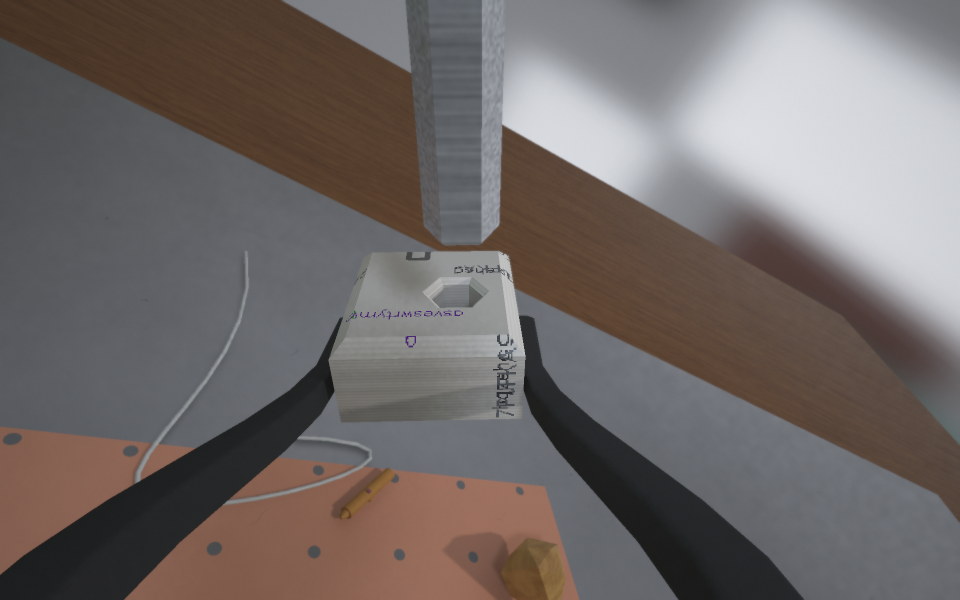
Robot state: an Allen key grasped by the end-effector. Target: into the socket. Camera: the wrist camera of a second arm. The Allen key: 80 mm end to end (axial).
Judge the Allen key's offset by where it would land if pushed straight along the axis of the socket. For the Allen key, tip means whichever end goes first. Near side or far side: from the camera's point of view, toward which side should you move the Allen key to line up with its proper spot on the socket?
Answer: Far side

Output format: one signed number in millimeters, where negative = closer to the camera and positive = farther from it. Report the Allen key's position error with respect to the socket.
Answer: -21.4

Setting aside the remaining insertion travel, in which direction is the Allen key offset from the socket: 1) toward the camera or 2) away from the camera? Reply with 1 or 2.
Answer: 1

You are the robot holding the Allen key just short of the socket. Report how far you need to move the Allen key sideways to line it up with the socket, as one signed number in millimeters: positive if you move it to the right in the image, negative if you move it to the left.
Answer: -1.1 mm

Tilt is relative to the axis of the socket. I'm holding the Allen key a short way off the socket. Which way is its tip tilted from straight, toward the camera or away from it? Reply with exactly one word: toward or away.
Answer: away

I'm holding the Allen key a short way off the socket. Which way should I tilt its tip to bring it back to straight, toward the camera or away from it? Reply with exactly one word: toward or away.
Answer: toward

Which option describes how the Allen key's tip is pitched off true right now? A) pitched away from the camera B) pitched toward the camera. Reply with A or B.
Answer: A
